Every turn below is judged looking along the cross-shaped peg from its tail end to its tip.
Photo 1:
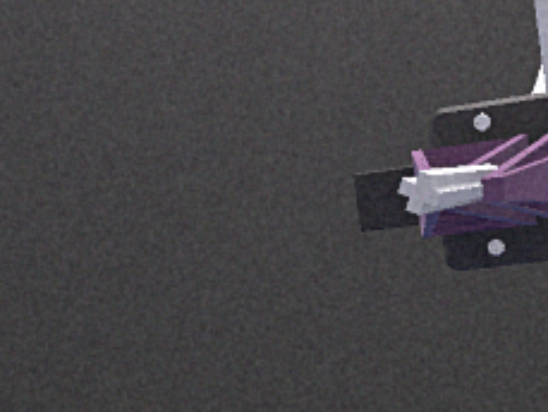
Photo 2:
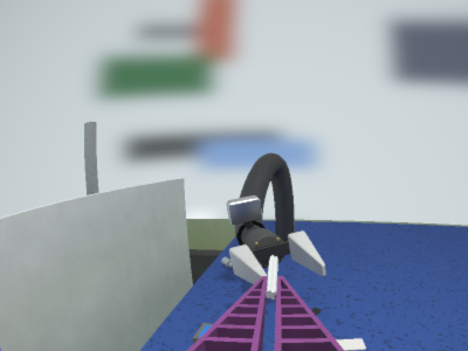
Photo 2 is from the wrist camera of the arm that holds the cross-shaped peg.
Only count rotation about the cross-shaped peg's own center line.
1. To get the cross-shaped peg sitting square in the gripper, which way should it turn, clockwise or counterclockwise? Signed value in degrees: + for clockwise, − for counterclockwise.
26.7
